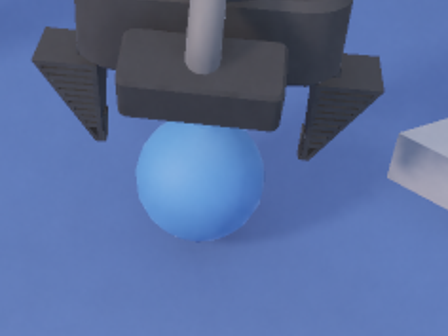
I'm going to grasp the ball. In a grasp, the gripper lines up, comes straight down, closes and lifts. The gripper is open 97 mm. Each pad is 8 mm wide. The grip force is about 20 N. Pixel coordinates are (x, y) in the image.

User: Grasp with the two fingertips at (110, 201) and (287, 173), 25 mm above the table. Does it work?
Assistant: Yes.
